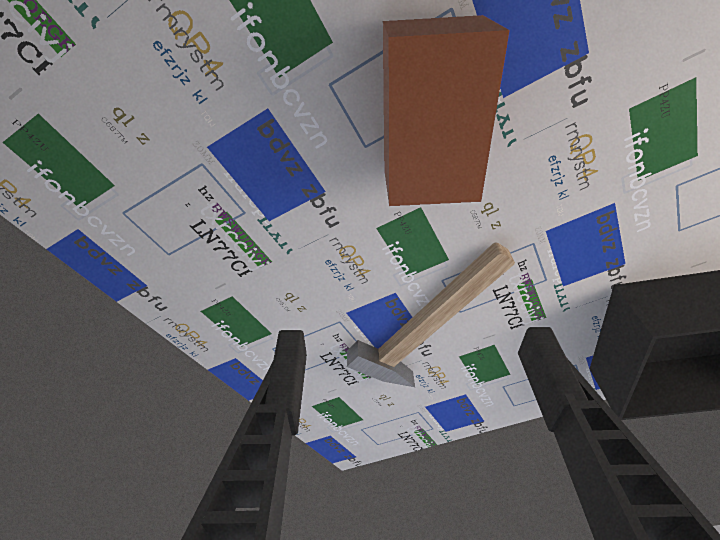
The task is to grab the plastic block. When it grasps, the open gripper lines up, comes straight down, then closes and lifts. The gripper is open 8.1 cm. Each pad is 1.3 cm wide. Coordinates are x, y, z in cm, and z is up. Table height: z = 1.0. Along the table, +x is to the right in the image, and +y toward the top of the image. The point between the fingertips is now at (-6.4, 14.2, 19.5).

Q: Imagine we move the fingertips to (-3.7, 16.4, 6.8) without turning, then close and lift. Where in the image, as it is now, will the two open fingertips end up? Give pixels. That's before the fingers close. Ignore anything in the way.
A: (368, 148) and (506, 147)

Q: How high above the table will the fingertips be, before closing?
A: 5.8 cm

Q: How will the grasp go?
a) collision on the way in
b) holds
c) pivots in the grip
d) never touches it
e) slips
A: d

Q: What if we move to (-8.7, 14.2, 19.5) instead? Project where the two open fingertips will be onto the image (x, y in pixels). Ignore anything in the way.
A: (243, 343) and (460, 341)

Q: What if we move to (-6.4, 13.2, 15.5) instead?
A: (315, 289) and (487, 288)
